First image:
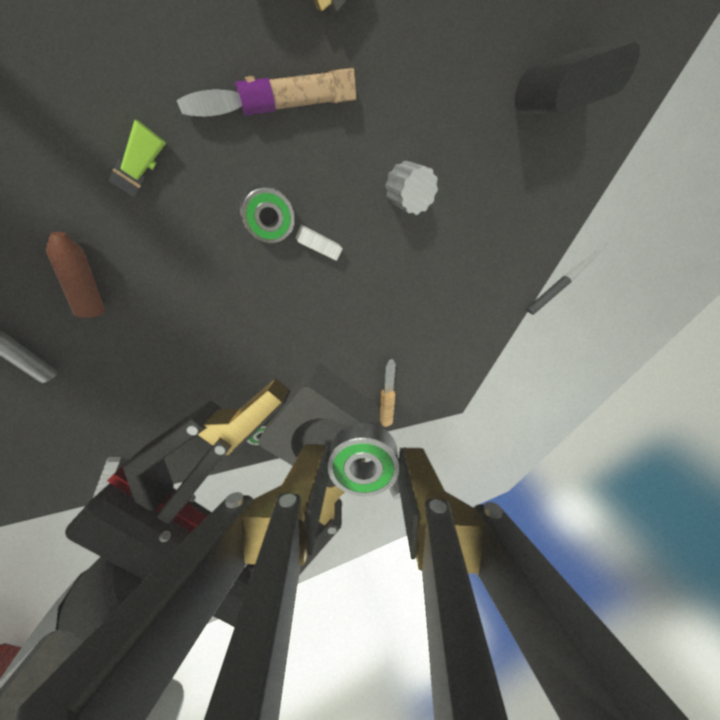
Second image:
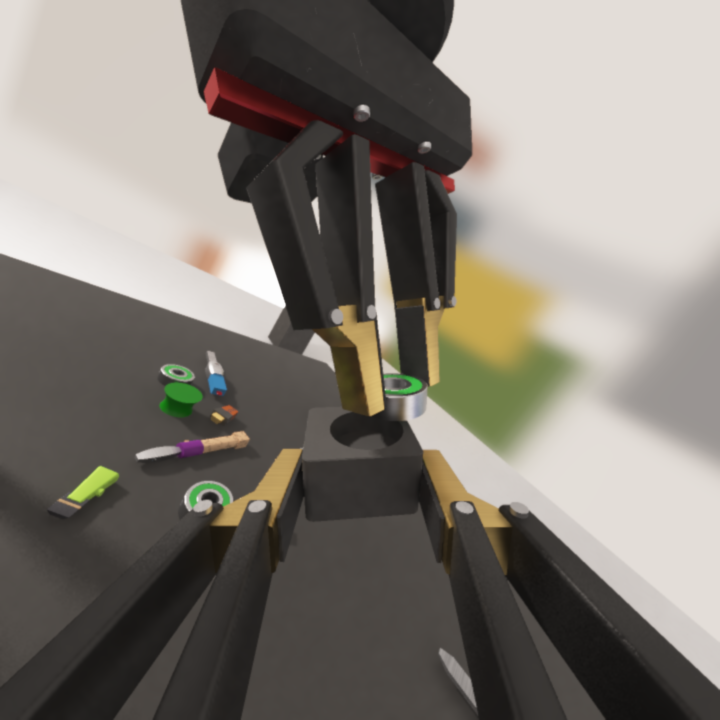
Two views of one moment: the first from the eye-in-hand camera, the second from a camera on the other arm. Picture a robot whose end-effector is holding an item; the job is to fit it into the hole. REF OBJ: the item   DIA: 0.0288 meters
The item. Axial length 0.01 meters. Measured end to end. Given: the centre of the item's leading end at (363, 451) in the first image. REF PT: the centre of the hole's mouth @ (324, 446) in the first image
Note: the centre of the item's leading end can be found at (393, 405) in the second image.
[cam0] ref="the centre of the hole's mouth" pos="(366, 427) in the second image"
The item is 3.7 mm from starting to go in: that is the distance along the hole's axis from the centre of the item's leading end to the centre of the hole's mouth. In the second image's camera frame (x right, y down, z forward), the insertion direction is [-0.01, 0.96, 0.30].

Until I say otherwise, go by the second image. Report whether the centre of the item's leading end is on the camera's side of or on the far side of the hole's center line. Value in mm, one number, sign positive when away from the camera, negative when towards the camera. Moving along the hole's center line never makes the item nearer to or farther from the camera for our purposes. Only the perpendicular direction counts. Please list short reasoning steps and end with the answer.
The second image: leading end at (393, 405), hole at (366, 427)
The first image: leading end at (363, 451), hole at (324, 446)
Let g be the gap along the axis, d the offset away from the second image's camera, and s the offset to the right in the second image
s ≈ 10.9 mm
In the second image it looks 10.0 mm out along the axis: 0.86 g + 0.51 d - 0.03 s = 10.0
In the first image it looks -0.9 mm out along the axis: 0.65 g - 0.6 d + 0.47 s = -0.9
Solving: g = 3.7 mm, d = 14.0 mm
=> +14.0
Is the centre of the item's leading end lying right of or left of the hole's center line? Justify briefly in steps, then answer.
Leading end at (393, 405), hole at (366, 427)
Gap along the axis ≈ 3.7 mm
Pushed straight in, it lands at (392, 412)
Its miss has a component of 25.7 px right
Scale that way ≈ 2.35 px/mm
Offset = 25.7 / 2.35 = 10.9 mm
=> Right
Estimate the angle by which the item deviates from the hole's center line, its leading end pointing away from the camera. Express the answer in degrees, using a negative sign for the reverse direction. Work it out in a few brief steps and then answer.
If it were straight, the item would be seen about 64° from end-on
It's seen about 65° from end-on
Its back end leans 65 - 64 = 1° away from the camera, so its leading end points towards the camera
=> -1
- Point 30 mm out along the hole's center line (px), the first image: (311, 504)
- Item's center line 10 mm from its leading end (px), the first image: (363, 468)
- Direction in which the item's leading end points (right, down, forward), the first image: [0.03, -0.35, 0.94]
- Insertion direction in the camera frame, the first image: [0.02, -0.38, 0.92]
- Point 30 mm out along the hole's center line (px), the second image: (368, 356)
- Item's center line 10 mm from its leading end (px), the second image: (393, 384)
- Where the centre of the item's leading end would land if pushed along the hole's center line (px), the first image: (363, 446)
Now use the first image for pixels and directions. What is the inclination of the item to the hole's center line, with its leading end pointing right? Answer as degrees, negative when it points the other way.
+1
